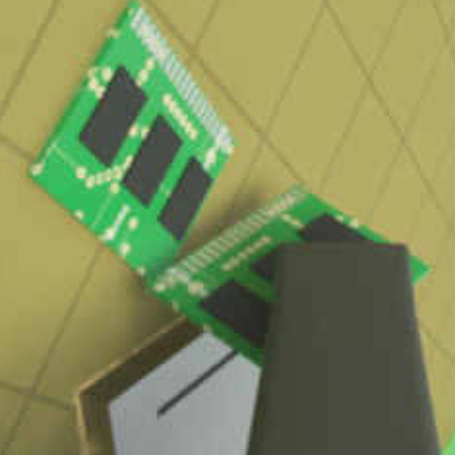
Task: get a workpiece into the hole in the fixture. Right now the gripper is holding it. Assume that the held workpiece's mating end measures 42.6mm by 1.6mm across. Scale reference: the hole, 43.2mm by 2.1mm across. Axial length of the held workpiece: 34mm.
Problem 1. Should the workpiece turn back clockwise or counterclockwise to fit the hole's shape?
clockwise
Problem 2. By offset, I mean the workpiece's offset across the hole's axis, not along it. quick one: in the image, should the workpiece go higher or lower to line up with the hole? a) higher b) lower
b
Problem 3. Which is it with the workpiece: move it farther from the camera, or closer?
Move it farther from the camera, 20 mm.
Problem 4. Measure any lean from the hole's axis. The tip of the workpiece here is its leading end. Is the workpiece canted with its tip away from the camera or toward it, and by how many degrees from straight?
Tip toward the camera, 5.7°
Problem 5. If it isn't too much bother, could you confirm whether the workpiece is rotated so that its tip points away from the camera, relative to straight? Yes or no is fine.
No
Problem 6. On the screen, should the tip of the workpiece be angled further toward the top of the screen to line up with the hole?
No
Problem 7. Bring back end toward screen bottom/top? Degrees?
Toward screen top, 16.1°
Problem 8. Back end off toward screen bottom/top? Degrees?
Toward screen bottom, 16.1°
